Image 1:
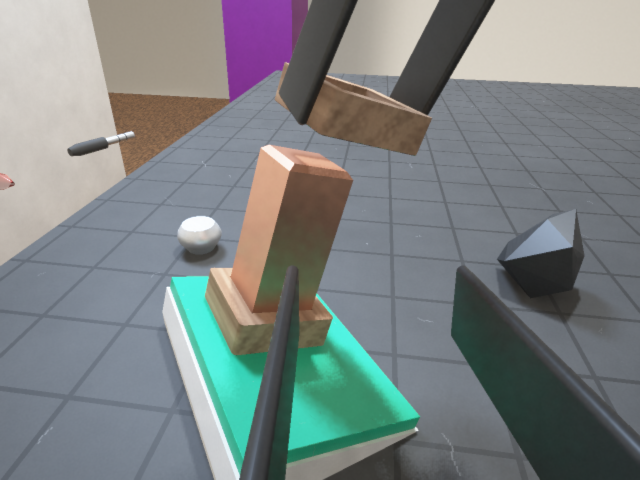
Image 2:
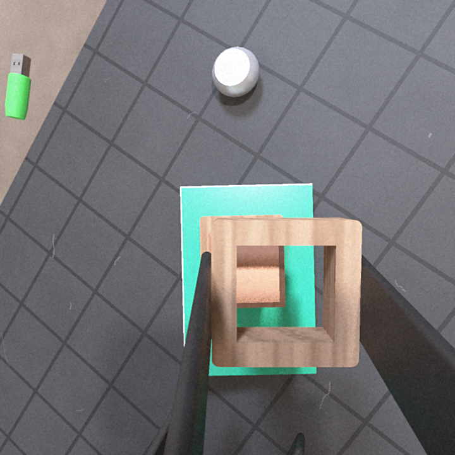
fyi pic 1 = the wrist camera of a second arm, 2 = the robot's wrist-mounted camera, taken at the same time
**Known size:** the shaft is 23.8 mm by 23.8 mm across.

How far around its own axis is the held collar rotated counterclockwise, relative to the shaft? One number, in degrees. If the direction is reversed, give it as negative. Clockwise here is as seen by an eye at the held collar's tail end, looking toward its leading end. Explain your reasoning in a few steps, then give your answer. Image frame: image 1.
Across its leading end, its midline runs from [293, 115] to [386, 137]
Matched to the shaft, that would run from [294, 115] to [385, 137]
So it's rolled about 1° clockwise
Answer: -1
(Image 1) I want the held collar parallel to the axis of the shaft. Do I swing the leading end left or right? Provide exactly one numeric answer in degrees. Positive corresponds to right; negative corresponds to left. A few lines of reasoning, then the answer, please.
Leading end at [343, 127]
10 mm back along its center line: [353, 97]
If it were straight, that would be at [352, 96]
The difference has a component of 1.3 px right
At about 3.14 px/mm, that's 1.3 / 3.14 = 0.4 mm
Its tail end leans asin(0.4 / 10) = 2° that way, so its leading end points left
Answer: 2
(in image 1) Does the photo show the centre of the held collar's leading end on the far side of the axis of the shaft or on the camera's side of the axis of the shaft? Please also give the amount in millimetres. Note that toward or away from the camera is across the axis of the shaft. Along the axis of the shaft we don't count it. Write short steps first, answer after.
Leading end at [343, 127], shaft at [307, 158]
Gap along the axis ≈ 12.5 mm
Pushed straight on, it lands at [332, 163]
Its miss has a component of 1.5 px away from the camera
Scale that way ≈ 0.59 px/mm
Offset = 1.5 / 0.59 = 2.5 mm
Answer: 2.5 mm to the far side
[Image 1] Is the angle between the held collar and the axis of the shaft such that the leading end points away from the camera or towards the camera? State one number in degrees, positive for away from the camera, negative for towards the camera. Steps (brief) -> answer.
If it were straight, the held collar would be seen about 84° from end-on
It's seen about 81° from end-on
Its tail end leans 84 - 81 = 3° towards the camera, so its leading end points away from the camera
Answer: 3
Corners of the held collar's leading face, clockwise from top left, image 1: [272, 99], [360, 121], [418, 157], [319, 135]
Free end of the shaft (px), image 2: [247, 270]
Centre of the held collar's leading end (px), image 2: [279, 283]
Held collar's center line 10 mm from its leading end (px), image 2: [284, 292]
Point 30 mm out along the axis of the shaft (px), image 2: [252, 285]
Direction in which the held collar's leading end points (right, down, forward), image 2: [0.00, -0.07, 1.00]
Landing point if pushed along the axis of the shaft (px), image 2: [274, 278]
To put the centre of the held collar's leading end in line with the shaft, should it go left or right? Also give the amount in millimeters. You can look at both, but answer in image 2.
8.5 mm left
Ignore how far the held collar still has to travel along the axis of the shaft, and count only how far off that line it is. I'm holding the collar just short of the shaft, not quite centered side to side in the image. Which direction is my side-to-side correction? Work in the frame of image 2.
Leftward.
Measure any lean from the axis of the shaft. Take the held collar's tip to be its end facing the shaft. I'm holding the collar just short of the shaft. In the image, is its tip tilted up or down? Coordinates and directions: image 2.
Up
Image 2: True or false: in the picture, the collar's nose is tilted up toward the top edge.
True
